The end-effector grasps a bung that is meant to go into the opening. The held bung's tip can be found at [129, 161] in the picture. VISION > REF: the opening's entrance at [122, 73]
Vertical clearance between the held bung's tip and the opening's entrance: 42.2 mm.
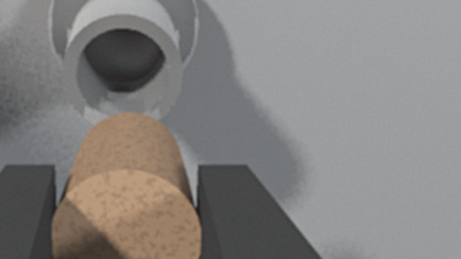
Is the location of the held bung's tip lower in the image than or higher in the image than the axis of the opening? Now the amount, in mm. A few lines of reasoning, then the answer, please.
Leading end at [129, 161], opening at [122, 73]
Gap along the axis ≈ 42.2 mm
Pushed straight in, it lands at [129, 96]
Its miss has a component of 23.0 px toward the bottom of the picture
Scale that way ≈ 4.43 px/mm
Offset = 23.0 / 4.43 = 5.2 mm
Final answer: lower, 5.2 mm
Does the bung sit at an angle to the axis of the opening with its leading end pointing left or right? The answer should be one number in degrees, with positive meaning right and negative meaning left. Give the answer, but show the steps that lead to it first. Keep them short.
Leading end at [129, 161]
30 mm back along its center line: [126, 235]
If it were straight, that would be at [130, 235]
The difference has a component of 4.6 px left
At about 7.26 px/mm, that's 4.6 / 7.26 = 0.6 mm
Its back end leans asin(0.6 / 30) = 1° that way, so its leading end points right
Final answer: 1
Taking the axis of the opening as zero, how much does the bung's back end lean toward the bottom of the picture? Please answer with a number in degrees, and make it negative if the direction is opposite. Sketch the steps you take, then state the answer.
Leading end at [129, 161]
30 mm back along its center line: [126, 235]
If it were straight, that would be at [130, 235]
The difference has a component of 0.1 px toward the bottom of the picture
At about 6.59 px/mm, that's 0.1 / 6.59 = 0.0 mm
Its back end leans asin(0.0 / 30) = 0° that way
Final answer: 0
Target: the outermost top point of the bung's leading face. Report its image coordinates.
[129, 112]
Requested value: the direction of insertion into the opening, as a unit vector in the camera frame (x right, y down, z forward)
[0.00, -0.39, 0.92]
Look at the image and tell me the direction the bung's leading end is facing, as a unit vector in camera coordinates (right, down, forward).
[0.02, -0.39, 0.92]
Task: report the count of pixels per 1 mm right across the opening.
4.6
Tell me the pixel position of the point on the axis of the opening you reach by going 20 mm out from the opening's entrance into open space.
[121, 97]
